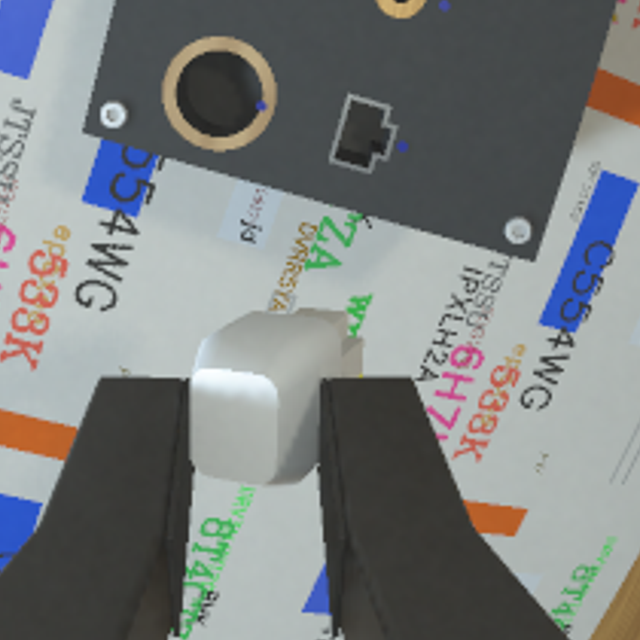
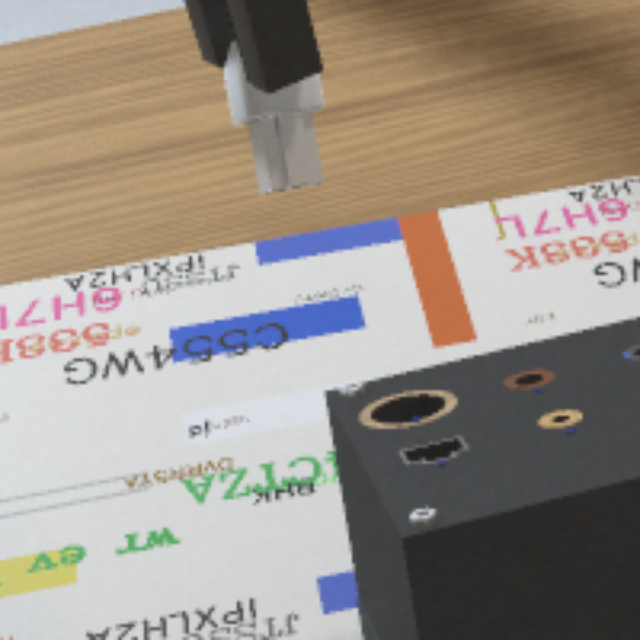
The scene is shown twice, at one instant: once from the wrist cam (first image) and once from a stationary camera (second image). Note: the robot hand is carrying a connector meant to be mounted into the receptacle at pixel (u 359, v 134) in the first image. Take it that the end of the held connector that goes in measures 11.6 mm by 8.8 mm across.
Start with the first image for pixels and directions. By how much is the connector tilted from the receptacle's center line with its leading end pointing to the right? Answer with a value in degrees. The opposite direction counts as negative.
16

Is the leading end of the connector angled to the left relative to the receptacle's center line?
no

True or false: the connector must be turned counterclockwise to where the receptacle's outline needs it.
False

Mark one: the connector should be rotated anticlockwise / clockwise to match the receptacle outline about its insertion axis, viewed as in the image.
clockwise

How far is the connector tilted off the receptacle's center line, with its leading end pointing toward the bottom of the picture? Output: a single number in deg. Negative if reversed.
5

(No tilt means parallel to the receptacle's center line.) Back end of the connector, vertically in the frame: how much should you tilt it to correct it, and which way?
5°, down

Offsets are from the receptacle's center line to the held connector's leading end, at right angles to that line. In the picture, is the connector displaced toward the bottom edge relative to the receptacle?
Yes

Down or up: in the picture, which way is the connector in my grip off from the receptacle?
down
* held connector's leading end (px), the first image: (324, 350)
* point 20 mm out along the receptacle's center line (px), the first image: (361, 152)
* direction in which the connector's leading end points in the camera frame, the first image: [0.36, -0.04, 0.93]
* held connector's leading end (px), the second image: (292, 188)
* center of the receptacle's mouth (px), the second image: (434, 450)
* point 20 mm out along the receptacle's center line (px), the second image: (419, 360)
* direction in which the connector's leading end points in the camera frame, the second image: [0.20, 0.97, -0.14]
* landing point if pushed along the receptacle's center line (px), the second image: (339, 474)
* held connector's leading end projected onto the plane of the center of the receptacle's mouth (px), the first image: (330, 233)

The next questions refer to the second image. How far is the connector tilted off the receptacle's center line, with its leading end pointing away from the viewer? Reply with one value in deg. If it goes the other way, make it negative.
-17

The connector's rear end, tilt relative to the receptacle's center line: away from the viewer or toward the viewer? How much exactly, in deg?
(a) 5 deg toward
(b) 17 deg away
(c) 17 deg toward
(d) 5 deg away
b

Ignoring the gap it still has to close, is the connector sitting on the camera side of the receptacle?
Yes

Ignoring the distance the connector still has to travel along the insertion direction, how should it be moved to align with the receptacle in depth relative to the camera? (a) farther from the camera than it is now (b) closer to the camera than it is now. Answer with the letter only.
a
